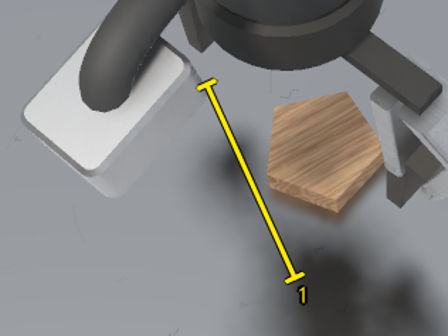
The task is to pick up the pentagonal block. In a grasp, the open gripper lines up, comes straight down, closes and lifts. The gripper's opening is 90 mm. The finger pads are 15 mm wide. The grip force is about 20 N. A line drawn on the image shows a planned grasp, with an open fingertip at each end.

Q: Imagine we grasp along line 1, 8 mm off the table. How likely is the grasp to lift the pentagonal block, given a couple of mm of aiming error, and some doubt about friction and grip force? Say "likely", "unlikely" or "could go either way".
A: unlikely
